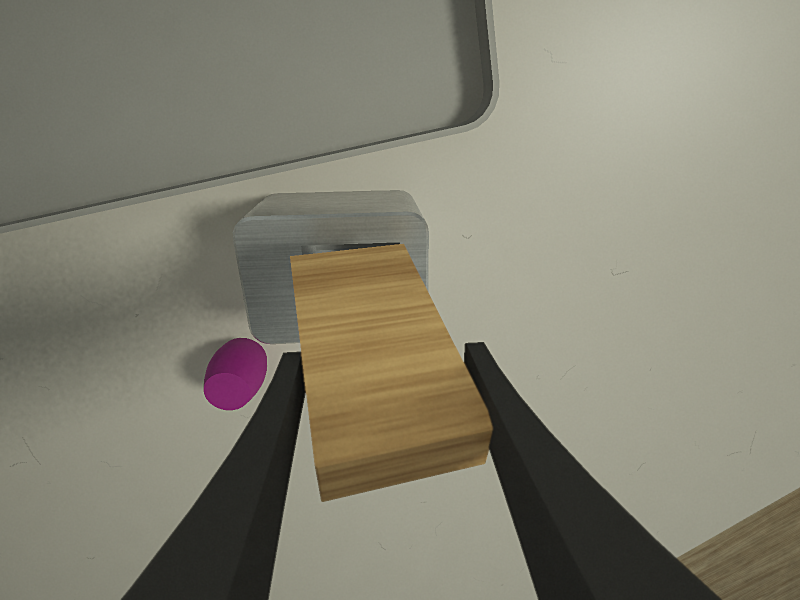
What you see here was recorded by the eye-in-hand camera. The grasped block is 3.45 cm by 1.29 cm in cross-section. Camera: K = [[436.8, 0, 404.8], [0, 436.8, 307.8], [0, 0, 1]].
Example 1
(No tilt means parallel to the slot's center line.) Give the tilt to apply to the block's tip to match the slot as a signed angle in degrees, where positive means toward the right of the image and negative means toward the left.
+12°

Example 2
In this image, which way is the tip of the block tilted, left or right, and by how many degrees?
Left, 12 degrees

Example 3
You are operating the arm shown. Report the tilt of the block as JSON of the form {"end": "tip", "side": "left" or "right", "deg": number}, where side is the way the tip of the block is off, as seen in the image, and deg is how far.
{"end": "tip", "side": "left", "deg": 12}

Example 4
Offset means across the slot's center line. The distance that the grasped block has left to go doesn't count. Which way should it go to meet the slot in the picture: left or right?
Right

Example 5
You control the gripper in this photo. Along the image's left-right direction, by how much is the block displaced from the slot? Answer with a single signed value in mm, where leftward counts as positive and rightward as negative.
+0.8 mm

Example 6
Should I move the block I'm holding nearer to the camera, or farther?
I should move it farther.

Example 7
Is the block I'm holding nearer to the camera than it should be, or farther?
It's nearer than it should be.

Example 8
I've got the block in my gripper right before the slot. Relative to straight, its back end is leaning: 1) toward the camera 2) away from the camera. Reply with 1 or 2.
2
